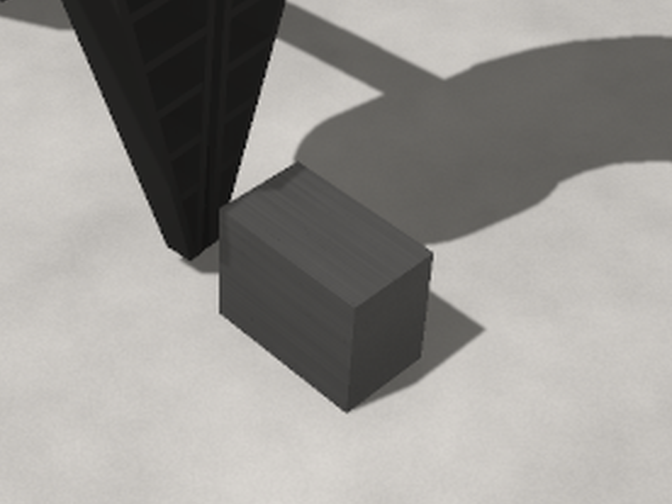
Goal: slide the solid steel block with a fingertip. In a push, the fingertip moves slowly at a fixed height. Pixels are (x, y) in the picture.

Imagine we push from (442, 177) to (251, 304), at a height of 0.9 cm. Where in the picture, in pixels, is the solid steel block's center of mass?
(321, 284)

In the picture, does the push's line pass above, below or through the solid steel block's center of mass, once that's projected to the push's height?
Above it

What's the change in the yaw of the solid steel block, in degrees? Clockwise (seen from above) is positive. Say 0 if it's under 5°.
-63
